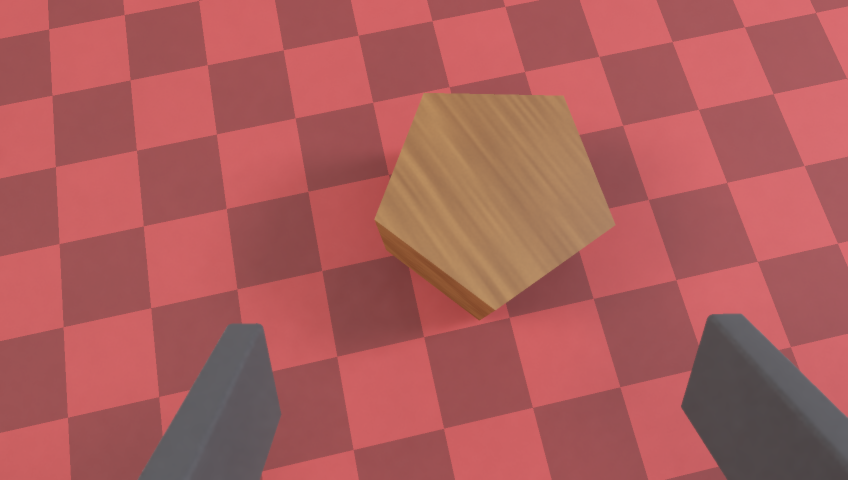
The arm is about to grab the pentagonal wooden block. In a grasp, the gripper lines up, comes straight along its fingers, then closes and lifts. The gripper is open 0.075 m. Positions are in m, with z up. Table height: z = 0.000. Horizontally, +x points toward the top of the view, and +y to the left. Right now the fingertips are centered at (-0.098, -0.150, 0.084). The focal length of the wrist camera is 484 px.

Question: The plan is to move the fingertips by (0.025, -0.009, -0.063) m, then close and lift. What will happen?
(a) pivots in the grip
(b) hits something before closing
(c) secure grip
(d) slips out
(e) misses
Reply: d

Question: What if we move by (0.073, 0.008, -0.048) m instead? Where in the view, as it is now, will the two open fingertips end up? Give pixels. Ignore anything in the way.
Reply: (311, 122) and (551, 117)

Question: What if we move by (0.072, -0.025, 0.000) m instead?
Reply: (414, 22) and (764, 15)

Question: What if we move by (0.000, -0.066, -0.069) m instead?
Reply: (548, 362) and (783, 357)

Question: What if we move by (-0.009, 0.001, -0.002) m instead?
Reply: (270, 418) and (686, 410)
